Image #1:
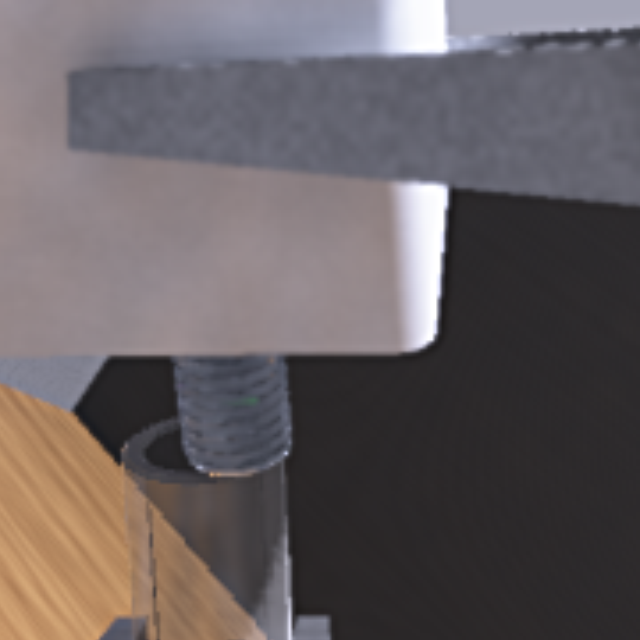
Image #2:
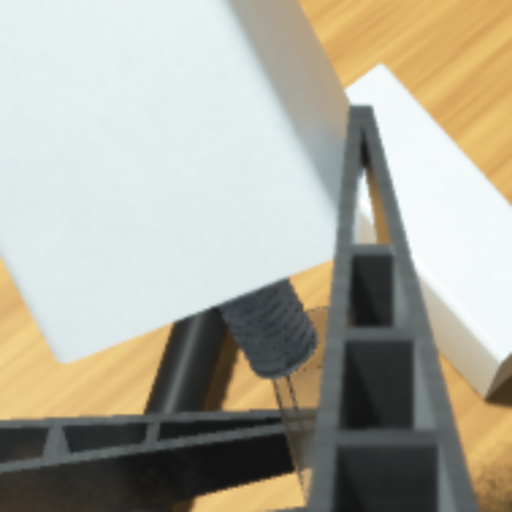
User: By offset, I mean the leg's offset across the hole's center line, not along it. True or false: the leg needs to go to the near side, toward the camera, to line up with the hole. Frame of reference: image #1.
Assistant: False
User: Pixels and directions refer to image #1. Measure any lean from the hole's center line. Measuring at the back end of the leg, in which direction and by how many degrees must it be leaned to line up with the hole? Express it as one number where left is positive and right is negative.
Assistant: -3°
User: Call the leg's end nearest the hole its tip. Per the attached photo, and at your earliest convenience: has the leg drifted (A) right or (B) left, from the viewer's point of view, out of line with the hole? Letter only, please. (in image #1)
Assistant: A
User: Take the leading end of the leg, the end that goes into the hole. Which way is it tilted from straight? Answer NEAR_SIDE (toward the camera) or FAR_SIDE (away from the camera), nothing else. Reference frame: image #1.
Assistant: FAR_SIDE
